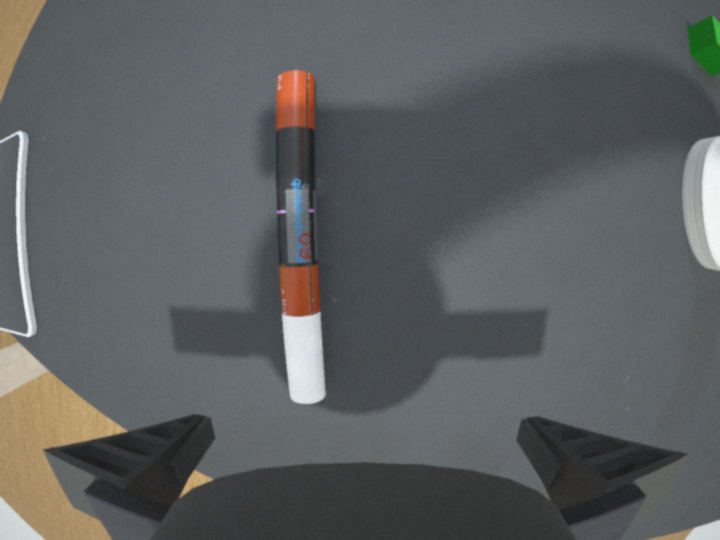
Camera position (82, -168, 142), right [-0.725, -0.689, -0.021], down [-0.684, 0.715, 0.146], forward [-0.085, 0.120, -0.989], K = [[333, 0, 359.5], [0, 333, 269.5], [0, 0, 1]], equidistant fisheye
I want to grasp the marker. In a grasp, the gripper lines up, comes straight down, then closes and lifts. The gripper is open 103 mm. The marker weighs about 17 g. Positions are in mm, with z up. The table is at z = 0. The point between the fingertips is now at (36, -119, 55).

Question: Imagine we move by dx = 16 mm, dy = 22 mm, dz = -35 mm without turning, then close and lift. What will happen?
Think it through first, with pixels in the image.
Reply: Open fingertips: (194, 386) and (426, 397)
Their height above the table: 20 mm
Way in: clear.
Between the pads: nothing. They close 4 mm short of it.
Answer: The fingers miss it, and close on air.

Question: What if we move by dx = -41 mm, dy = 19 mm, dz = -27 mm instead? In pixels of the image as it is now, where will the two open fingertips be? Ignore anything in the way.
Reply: (287, 471) and (510, 464)

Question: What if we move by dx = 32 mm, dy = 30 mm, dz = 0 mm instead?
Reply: (118, 407) and (389, 439)

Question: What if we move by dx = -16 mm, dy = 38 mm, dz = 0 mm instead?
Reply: (201, 495) and (460, 509)

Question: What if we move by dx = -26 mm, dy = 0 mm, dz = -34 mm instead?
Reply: (290, 422) and (519, 415)
